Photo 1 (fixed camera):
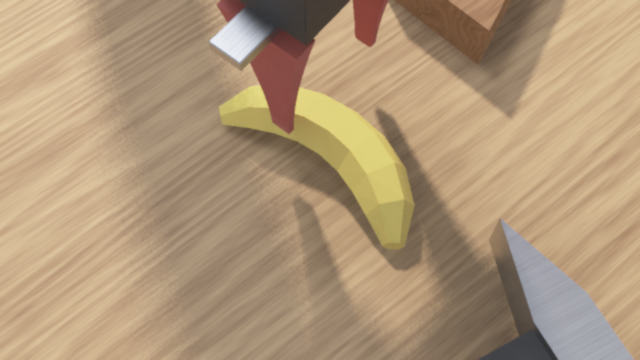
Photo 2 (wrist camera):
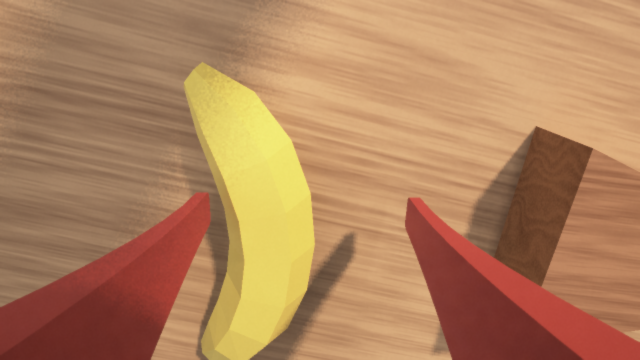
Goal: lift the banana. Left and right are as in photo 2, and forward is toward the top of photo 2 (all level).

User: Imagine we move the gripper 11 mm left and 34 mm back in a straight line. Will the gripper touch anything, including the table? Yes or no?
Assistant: No
